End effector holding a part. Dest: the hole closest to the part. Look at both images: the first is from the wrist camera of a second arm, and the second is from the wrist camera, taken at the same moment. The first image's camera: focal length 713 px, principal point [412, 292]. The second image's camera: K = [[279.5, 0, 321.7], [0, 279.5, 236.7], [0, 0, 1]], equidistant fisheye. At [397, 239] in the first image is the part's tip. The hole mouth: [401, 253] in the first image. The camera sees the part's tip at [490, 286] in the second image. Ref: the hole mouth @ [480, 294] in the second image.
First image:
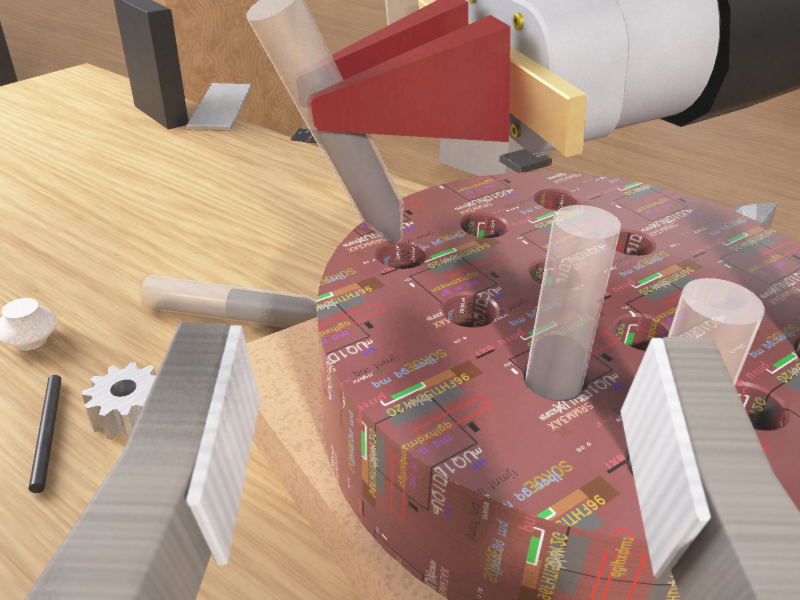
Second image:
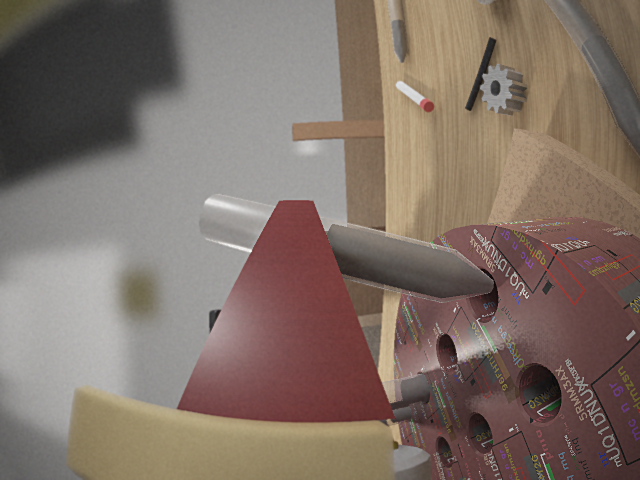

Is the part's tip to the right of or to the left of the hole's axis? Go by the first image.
left
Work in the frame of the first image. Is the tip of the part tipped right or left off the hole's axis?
right
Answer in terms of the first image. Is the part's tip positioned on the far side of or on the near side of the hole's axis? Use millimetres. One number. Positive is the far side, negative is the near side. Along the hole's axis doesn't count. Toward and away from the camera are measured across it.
8.1
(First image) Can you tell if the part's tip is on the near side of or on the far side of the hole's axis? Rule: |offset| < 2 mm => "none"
far side
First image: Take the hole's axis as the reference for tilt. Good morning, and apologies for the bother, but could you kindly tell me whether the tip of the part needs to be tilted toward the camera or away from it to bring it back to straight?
Toward
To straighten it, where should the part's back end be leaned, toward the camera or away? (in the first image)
It should be leaned away from the camera.
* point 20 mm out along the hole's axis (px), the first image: [403, 206]
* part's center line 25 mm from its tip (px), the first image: [371, 191]
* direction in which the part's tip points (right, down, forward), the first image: [0.35, 0.65, 0.68]
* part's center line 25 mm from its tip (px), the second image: [419, 269]
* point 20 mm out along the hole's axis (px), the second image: [431, 305]
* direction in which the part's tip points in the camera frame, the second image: [0.95, 0.24, -0.19]
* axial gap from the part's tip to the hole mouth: 1.1 mm
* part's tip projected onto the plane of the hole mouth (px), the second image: [493, 285]
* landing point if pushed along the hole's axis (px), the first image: [397, 242]
